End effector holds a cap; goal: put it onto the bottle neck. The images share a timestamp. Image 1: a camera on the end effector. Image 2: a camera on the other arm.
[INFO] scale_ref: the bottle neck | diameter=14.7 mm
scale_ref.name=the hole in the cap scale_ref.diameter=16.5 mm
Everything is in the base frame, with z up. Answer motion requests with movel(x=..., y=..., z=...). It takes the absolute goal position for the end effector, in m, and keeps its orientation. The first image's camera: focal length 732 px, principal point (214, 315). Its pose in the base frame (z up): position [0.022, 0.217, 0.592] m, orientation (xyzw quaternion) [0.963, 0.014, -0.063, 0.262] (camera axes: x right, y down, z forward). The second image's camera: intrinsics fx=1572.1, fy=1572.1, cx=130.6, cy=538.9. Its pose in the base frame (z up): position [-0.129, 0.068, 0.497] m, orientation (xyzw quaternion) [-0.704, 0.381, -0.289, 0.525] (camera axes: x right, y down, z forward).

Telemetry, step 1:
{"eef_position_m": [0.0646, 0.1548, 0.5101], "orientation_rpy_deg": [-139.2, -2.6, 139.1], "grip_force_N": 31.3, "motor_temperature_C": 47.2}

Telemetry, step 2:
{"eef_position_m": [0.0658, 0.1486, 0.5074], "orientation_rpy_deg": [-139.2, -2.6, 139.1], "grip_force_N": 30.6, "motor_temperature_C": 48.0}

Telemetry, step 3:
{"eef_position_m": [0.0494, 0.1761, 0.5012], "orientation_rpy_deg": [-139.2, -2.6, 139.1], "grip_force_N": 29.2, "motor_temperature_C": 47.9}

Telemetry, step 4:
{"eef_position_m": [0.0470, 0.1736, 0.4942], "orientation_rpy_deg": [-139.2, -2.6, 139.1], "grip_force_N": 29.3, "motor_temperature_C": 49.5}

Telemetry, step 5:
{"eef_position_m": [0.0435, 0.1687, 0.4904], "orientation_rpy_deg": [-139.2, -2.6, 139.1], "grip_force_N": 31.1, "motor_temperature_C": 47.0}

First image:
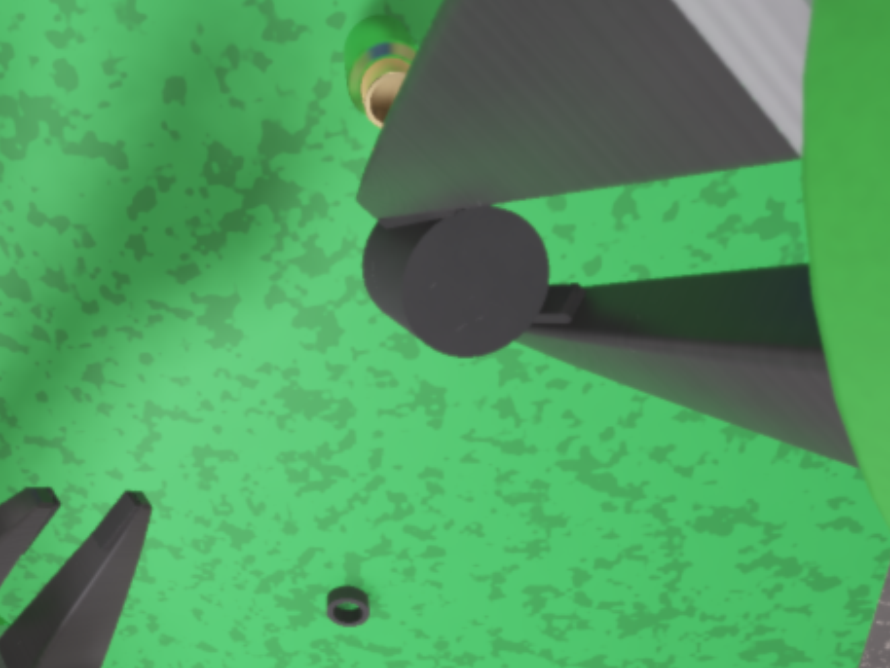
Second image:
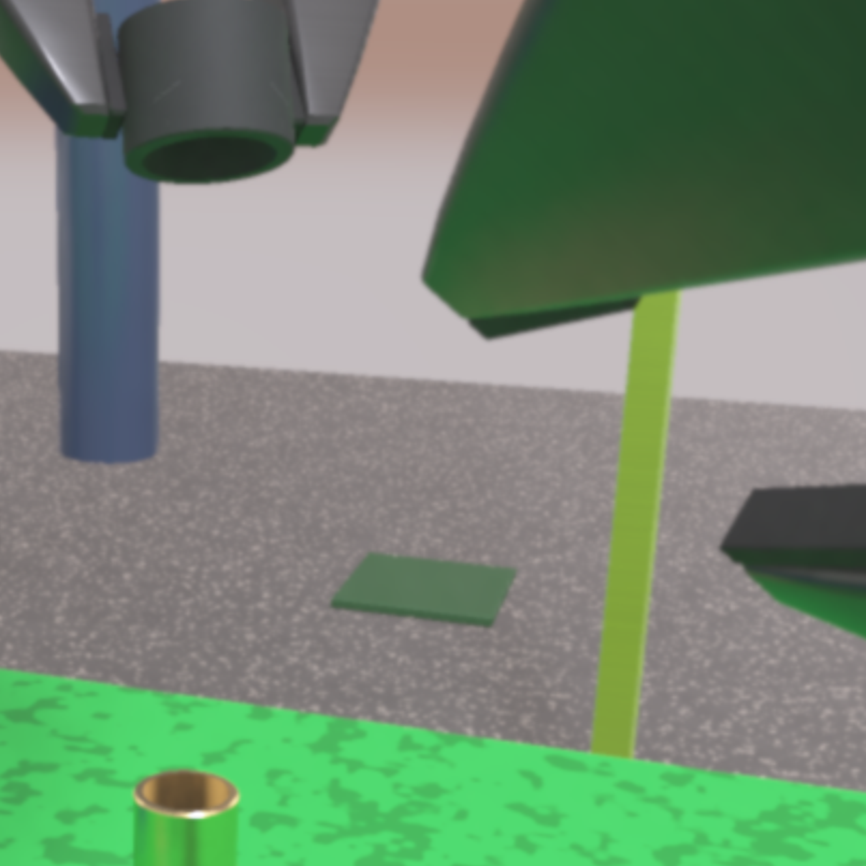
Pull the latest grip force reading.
31.1 N
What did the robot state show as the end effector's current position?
[0.0435, 0.1687, 0.4904]
